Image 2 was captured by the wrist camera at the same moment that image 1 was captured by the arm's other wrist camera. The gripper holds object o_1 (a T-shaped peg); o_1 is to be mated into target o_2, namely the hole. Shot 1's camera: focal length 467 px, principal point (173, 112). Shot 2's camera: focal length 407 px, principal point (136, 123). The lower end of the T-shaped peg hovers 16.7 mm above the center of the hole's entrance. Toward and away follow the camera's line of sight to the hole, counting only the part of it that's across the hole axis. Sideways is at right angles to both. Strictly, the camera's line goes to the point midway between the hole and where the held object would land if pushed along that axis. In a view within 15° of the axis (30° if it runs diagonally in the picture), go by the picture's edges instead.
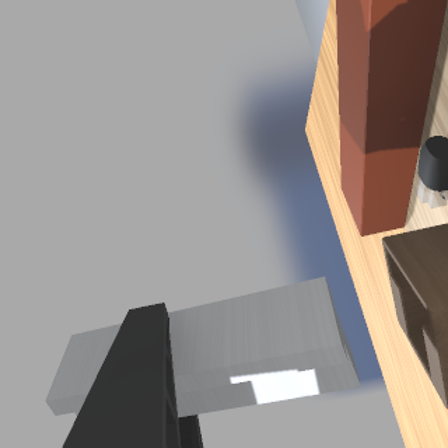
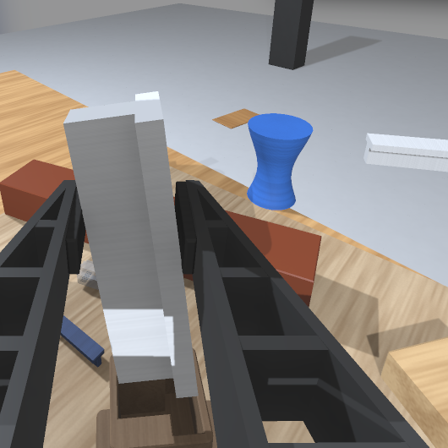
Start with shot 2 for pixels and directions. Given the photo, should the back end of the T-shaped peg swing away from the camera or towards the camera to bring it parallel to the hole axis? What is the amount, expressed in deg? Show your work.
Tip at (156, 363)
50 mm back along its center line: (130, 208)
If it were straight, that would be at (153, 218)
The difference has a component of 11.8 px away from the camera
At about 2.68 px/mm, that's 11.8 / 2.68 = 4.4 mm
Its back end leans asin(4.4 / 50) = 5° that way, so its tip points towards the camera
Final answer: towards, 5°
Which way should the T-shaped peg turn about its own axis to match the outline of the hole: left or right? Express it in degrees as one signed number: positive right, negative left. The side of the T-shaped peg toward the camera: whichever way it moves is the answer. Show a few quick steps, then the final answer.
Across its tip, its midline runs from (119, 367) to (193, 360)
Matched to the hole, that would run from (119, 369) to (192, 358)
So it's rolled about 3° left
Final answer: 3
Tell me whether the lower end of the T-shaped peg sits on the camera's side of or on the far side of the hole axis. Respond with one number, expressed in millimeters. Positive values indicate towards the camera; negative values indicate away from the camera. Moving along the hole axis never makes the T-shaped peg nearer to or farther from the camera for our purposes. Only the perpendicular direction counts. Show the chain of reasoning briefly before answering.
Shot 2: tip at (156, 363), hole at (156, 392)
Shot 1: tip at (344, 339), hole at (411, 317)
Let g be the gap along the axis, d the offset away from shot 2's camera, and s the offset to the right in shot 2
s ≈ 0.0 mm
In shot 2 it looks 6.6 mm out along the axis: 0.53 g + 0.85 d = 6.6
In shot 1 it looks 16.1 mm out along the axis: 0.98 g + 0.13 d - 0.15 s = 16.1
Solving: g = 16.8 mm, d = -2.7 mm
Final answer: 2.7
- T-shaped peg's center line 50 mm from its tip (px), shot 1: (156, 375)
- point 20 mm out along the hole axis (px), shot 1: (328, 333)
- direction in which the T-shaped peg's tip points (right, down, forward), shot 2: [0.14, 0.93, 0.33]
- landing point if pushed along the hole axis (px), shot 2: (156, 401)
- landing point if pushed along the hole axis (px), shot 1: (416, 325)
